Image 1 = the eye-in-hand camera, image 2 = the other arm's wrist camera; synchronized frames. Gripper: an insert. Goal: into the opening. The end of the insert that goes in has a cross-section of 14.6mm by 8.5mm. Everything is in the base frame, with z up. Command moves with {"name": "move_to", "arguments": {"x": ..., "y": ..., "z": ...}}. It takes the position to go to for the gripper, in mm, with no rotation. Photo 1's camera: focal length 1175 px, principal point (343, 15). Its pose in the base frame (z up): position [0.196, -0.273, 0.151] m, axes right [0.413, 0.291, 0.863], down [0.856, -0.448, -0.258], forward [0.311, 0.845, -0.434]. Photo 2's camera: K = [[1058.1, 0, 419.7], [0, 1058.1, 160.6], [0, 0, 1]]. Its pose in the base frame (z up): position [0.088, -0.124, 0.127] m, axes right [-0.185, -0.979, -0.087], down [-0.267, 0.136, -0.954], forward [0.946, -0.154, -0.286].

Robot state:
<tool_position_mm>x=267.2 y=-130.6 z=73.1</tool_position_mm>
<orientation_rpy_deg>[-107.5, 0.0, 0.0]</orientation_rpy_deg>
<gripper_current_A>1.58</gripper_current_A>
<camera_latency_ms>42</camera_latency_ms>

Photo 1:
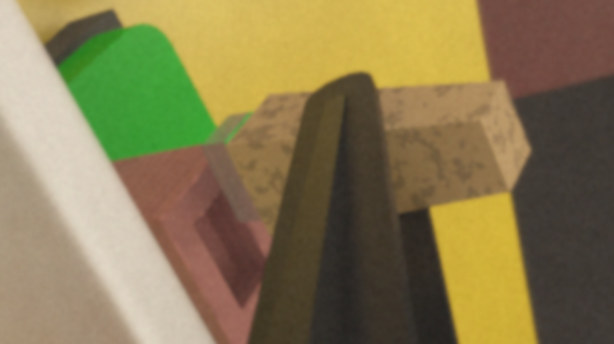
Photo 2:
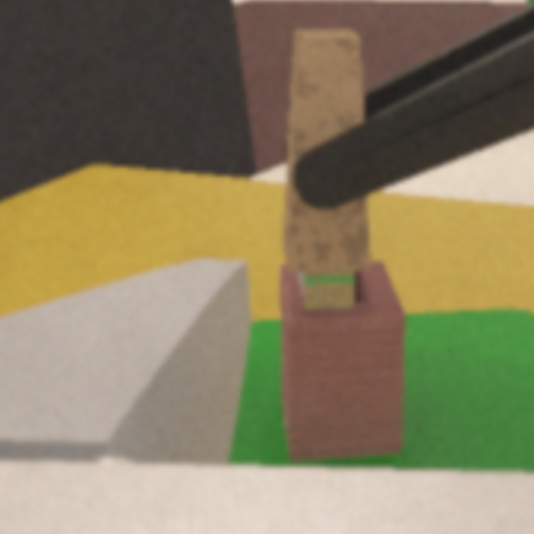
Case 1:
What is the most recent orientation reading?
[-107.5, 0.0, 0.0]
